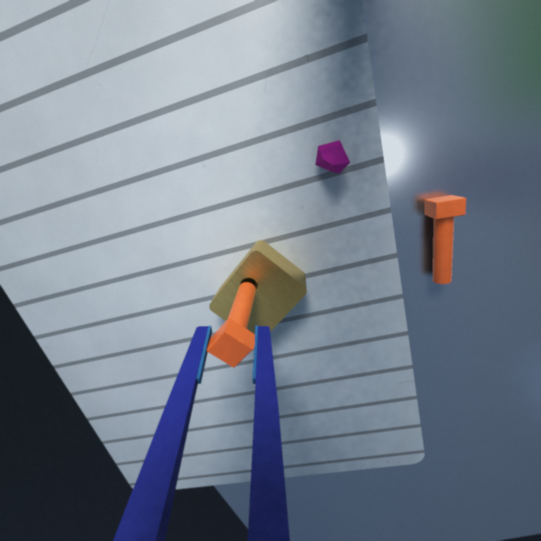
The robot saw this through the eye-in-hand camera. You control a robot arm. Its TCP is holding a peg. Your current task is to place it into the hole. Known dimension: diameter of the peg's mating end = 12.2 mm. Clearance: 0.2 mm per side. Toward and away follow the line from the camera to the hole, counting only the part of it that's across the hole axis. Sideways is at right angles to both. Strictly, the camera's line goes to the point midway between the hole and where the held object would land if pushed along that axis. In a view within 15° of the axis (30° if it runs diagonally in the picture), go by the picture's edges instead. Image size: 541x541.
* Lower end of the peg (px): (247, 289)
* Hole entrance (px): (249, 286)
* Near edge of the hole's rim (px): (251, 278)
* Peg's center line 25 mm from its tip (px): (241, 310)
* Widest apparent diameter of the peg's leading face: 17 px
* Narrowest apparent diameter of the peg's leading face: 15 px
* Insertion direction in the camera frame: [0.08, -0.35, 0.93]
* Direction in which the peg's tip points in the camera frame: [0.08, -0.45, 0.89]
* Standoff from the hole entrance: 5 mm
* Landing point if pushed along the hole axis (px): (248, 287)
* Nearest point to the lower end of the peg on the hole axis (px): (247, 289)

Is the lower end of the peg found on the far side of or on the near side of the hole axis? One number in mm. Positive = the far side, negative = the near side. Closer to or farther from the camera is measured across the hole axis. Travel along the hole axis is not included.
1

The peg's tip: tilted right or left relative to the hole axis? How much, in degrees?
2 degrees left

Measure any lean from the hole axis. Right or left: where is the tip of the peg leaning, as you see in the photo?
left

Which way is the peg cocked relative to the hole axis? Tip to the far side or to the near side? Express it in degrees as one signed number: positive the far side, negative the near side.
-6

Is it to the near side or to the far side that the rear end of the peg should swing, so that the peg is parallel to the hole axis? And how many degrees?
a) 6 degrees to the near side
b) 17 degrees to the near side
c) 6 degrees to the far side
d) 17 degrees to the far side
a
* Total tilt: 6 degrees
